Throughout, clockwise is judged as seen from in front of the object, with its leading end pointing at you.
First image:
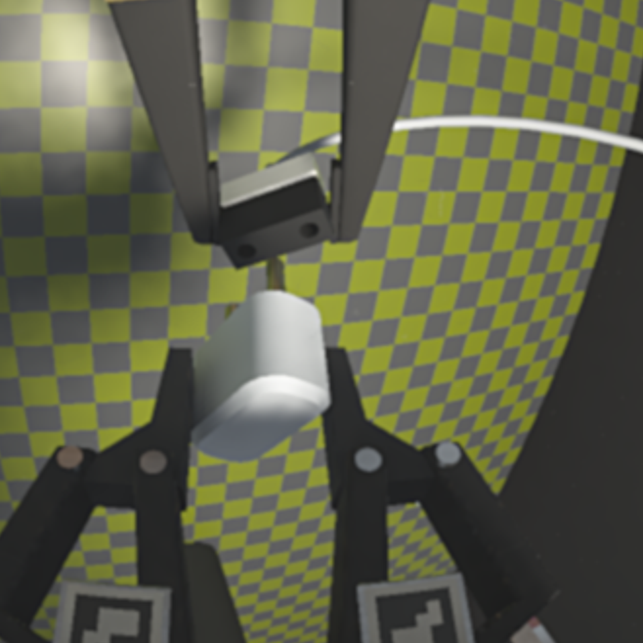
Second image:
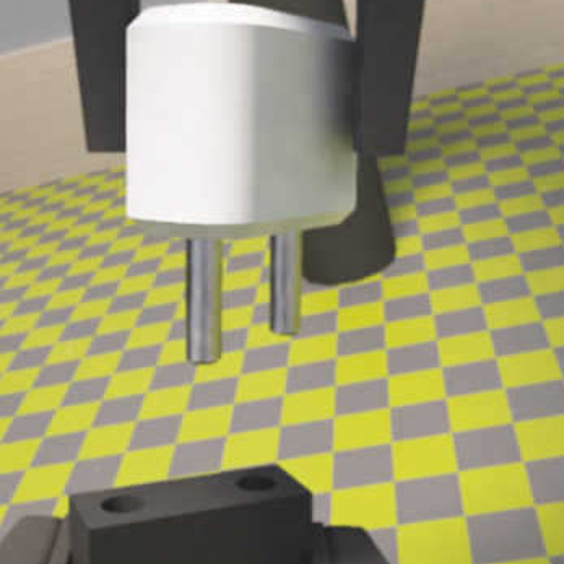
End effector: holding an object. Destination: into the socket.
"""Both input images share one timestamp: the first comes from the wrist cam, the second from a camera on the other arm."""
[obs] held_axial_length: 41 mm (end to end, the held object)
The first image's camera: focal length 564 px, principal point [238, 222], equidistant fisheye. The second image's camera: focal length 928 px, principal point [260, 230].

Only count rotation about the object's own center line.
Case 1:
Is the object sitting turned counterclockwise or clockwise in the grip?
Counterclockwise
